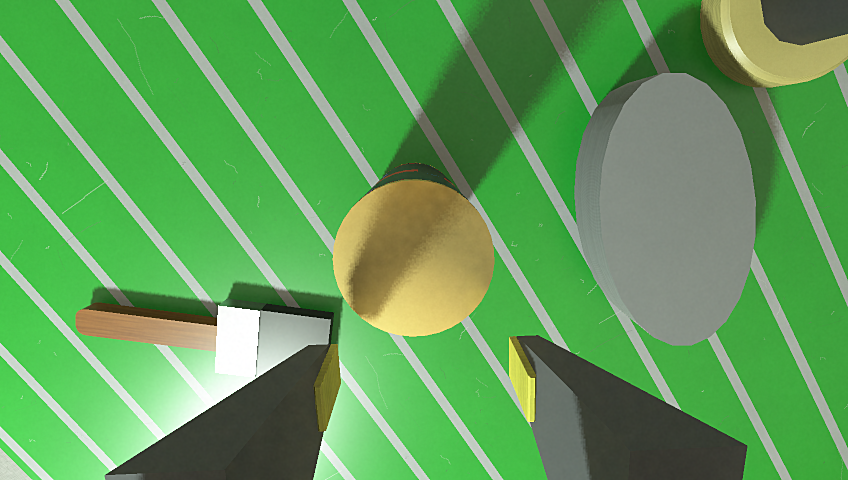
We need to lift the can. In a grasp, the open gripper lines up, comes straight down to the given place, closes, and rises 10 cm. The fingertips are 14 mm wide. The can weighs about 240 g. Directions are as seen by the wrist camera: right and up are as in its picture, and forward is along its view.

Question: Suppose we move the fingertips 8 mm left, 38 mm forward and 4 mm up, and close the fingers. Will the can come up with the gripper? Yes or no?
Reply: No
